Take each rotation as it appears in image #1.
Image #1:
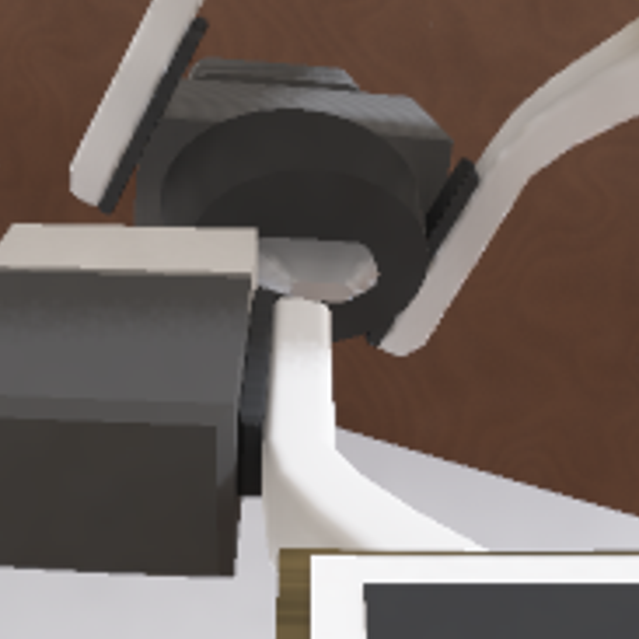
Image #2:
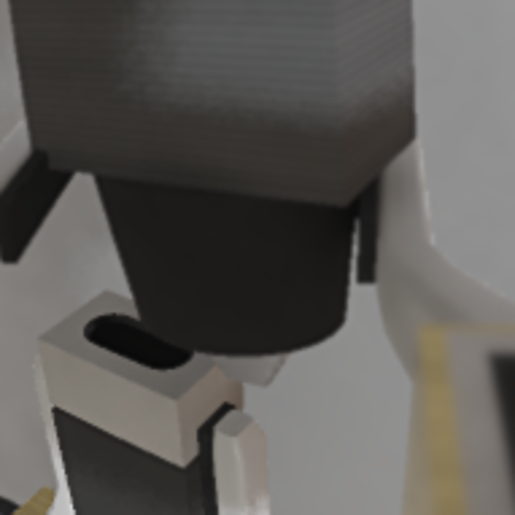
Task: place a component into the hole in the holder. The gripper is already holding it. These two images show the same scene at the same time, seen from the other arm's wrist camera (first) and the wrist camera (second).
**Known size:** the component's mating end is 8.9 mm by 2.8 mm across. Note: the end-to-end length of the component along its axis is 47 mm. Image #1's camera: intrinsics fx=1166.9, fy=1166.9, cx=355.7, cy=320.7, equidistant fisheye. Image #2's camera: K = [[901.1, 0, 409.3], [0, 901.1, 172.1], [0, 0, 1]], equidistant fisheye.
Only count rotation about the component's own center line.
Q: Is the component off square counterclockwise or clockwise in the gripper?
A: Counterclockwise
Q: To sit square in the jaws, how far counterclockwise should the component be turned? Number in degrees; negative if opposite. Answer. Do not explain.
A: -22
